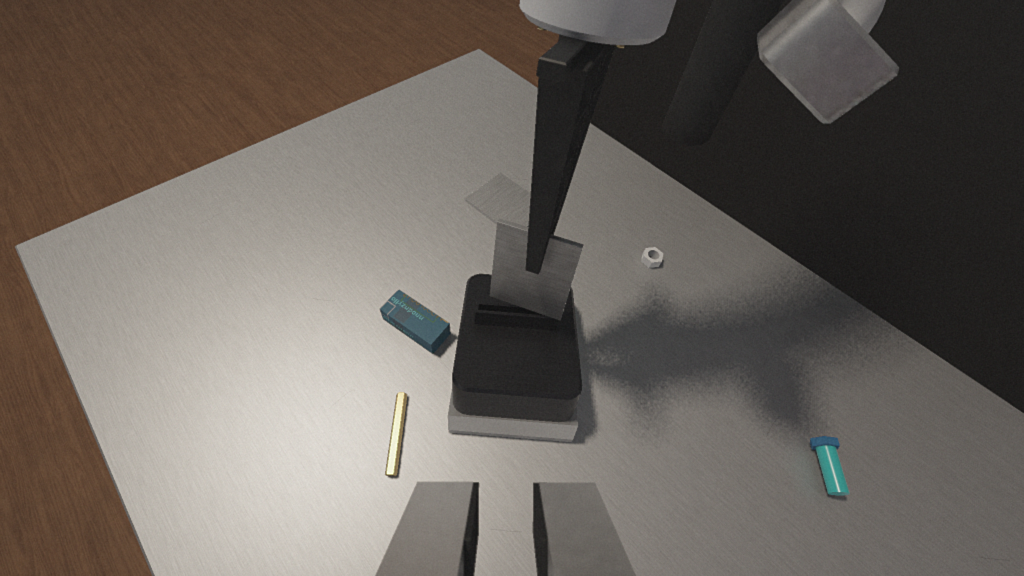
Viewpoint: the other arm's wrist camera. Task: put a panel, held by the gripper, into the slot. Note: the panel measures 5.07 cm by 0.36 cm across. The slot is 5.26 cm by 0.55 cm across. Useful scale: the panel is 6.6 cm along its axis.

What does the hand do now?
Swing the panel's tail end 4° away from the camera, pivoting on its leading end. Roll it 18° counterclockwise, as seen from its tail end. Shift the panel 5.2 mm left and 1.0 mm toward the camera. Then guide it straight in.

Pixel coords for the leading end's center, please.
[525, 306]

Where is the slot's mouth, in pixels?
[516, 310]

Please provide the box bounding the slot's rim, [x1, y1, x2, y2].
[478, 303, 555, 316]

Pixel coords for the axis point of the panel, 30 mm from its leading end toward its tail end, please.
[531, 276]

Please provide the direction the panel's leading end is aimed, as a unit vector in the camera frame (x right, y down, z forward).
[-0.09, 0.67, 0.73]

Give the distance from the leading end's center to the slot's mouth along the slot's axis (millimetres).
3.6 mm

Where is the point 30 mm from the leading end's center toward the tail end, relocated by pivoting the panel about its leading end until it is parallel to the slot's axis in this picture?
[530, 273]

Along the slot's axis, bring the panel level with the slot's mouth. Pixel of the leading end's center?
[524, 310]
